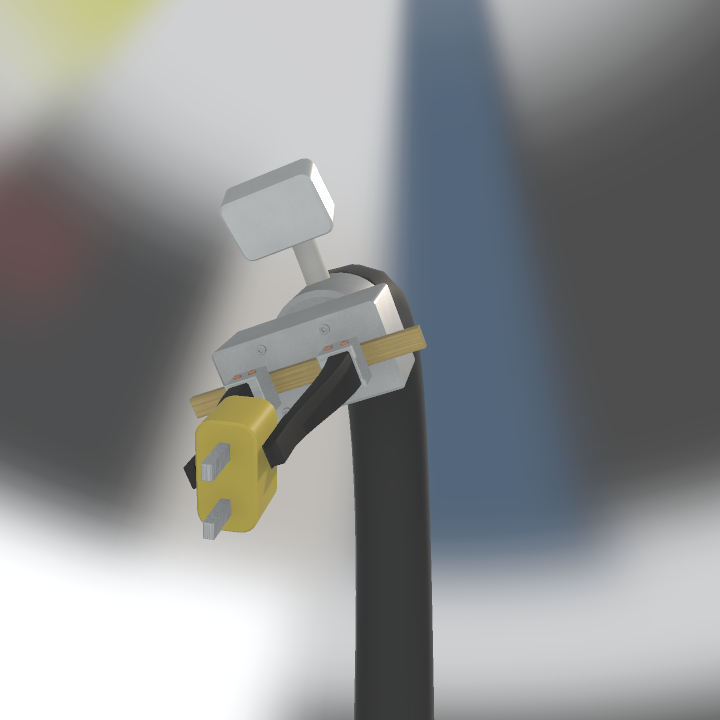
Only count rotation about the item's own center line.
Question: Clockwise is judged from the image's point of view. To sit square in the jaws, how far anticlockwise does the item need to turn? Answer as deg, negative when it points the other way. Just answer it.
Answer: 23
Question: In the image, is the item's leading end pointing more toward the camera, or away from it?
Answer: Toward
